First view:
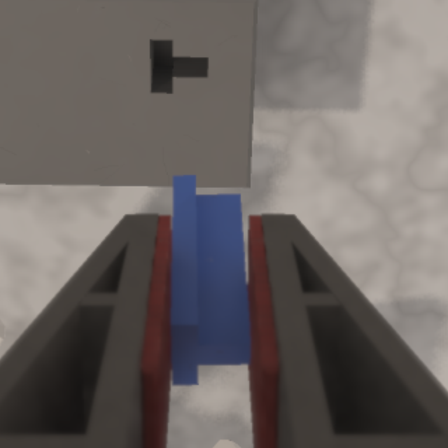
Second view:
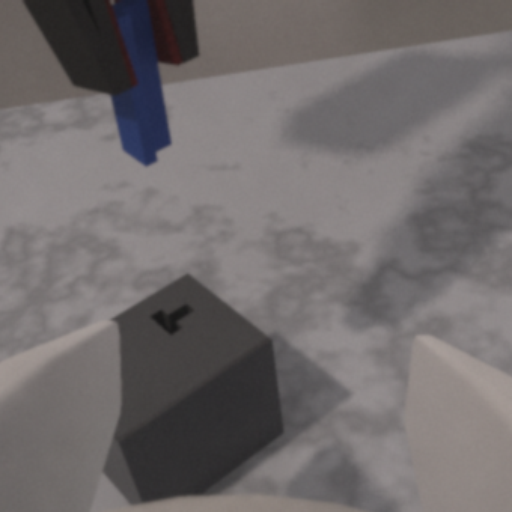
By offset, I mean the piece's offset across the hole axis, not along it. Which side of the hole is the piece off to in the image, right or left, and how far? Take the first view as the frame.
Right, 4 mm
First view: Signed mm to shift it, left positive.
4 mm
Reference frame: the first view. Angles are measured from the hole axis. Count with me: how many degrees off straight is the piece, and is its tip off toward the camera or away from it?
2 degrees, toward the camera.
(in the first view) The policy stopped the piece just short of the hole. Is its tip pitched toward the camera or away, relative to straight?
Its tip is pitched toward the camera.
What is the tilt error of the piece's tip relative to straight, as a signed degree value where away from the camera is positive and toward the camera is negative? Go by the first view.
-2°
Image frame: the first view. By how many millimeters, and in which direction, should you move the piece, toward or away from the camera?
1 mm away from the camera
